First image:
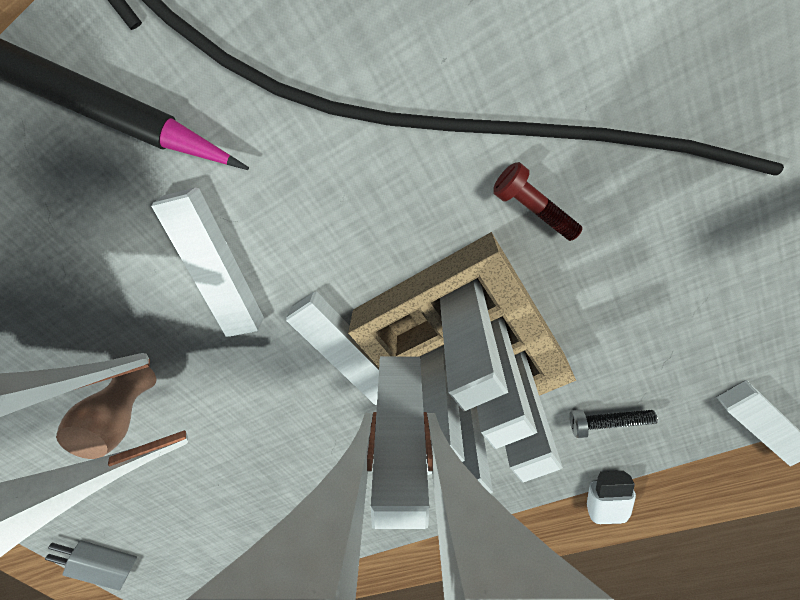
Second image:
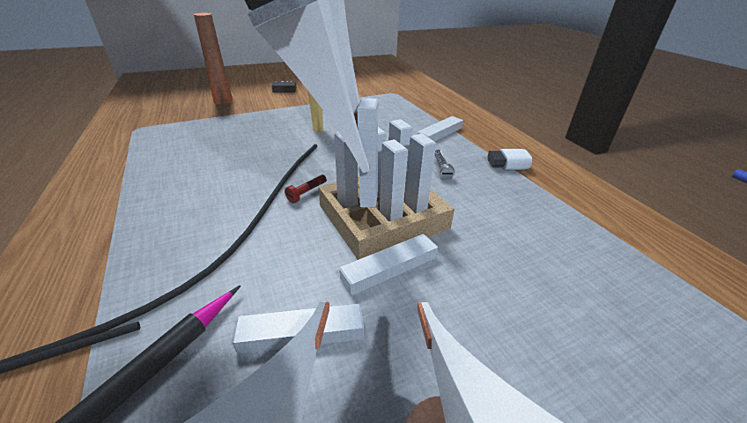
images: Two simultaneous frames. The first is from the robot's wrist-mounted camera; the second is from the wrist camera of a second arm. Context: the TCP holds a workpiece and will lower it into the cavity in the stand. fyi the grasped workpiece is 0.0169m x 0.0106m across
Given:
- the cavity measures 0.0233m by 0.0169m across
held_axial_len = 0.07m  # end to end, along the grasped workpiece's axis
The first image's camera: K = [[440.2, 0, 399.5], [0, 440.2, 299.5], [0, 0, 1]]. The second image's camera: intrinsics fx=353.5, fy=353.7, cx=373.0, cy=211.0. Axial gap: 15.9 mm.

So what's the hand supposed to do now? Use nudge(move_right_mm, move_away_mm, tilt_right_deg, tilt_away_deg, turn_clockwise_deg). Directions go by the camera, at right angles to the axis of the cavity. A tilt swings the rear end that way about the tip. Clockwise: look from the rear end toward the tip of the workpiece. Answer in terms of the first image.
nudge(2.6, -3.8, -2, 1, -34)

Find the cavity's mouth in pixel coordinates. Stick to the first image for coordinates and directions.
(406, 335)

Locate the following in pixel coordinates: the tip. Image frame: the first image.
(399, 364)

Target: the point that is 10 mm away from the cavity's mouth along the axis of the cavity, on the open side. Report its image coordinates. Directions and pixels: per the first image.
(406, 349)

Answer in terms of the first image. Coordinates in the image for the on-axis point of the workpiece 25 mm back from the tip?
(399, 407)

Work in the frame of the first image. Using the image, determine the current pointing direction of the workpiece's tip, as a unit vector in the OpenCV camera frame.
[0.00, -0.52, 0.85]

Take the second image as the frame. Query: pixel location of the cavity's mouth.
(364, 216)

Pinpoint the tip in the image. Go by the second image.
(369, 201)

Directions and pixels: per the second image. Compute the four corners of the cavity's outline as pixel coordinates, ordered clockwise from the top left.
(347, 211), (367, 205), (381, 222), (360, 229)

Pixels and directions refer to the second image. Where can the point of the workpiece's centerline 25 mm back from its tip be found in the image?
(368, 170)

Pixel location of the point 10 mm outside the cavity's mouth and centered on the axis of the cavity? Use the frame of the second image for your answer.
(364, 205)

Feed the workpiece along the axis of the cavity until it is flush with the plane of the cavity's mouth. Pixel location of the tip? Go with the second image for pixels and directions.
(368, 219)

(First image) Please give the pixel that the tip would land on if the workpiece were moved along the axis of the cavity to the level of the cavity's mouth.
(400, 342)
